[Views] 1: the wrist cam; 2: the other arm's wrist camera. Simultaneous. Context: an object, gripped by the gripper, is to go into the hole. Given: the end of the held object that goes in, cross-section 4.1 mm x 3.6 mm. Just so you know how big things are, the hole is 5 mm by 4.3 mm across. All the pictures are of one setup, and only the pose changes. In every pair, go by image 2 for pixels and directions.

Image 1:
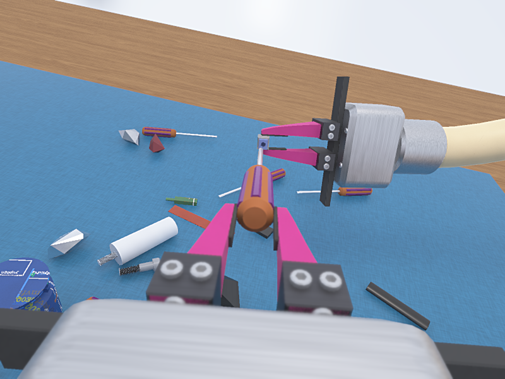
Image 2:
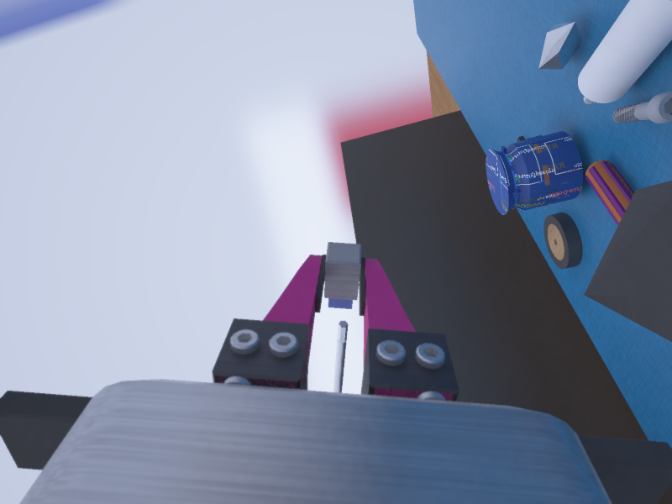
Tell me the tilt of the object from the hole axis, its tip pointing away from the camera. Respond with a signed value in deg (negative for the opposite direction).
0
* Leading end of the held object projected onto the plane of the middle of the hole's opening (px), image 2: (345, 297)

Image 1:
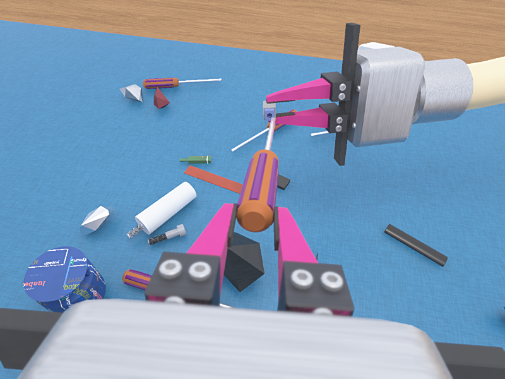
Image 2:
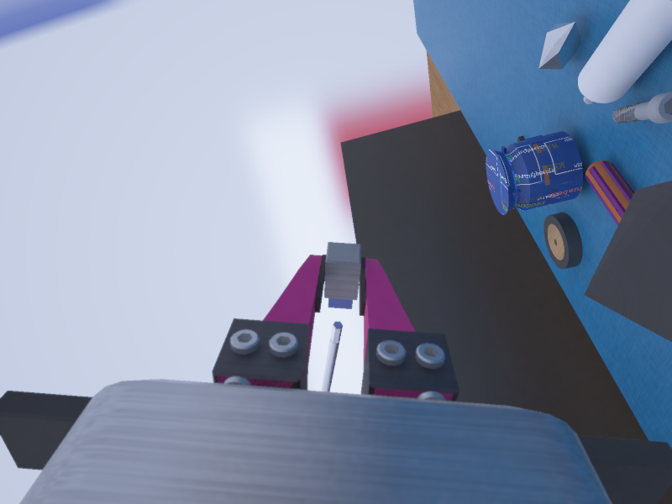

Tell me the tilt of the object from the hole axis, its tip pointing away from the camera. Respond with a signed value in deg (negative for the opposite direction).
-4
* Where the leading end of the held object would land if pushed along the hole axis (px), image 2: (339, 306)

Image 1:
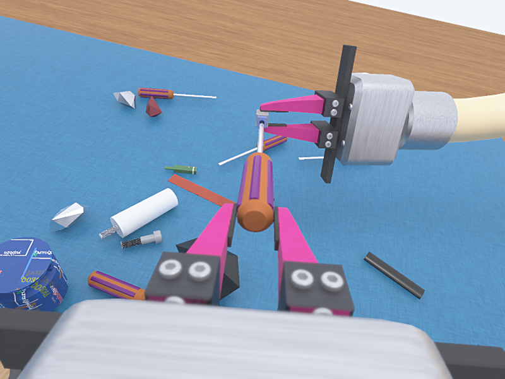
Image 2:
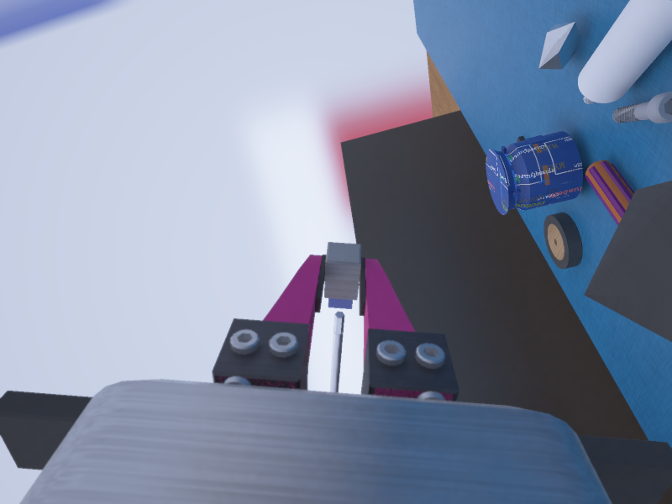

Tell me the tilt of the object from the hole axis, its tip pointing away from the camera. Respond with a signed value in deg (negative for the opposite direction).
0
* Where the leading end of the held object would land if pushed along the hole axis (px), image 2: (340, 300)

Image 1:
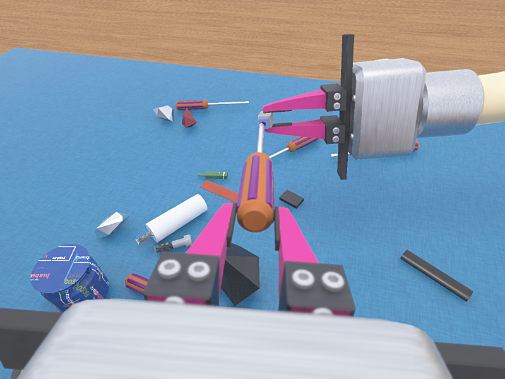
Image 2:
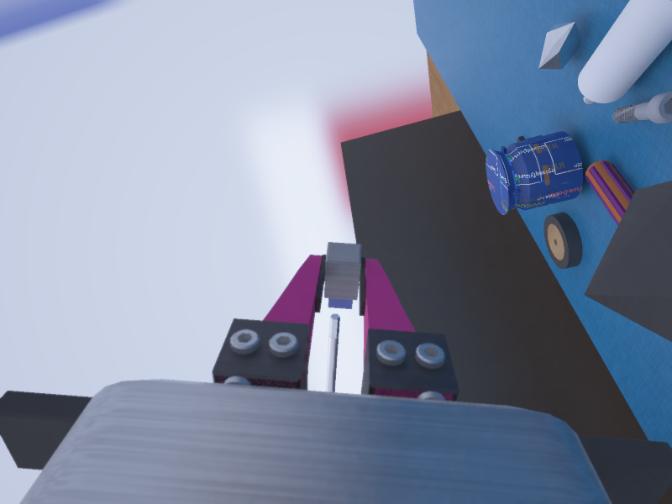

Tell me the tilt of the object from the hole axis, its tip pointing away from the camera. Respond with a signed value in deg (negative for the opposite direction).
+8
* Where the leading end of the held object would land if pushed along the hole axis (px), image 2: (336, 300)
